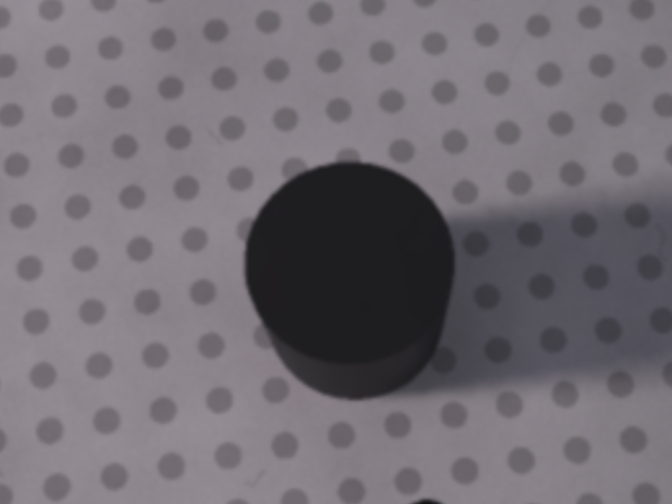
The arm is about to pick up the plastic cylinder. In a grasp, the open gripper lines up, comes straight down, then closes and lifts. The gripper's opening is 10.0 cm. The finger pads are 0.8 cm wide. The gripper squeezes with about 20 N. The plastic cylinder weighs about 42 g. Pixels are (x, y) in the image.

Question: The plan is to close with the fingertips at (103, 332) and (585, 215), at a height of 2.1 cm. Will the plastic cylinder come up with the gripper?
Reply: Yes
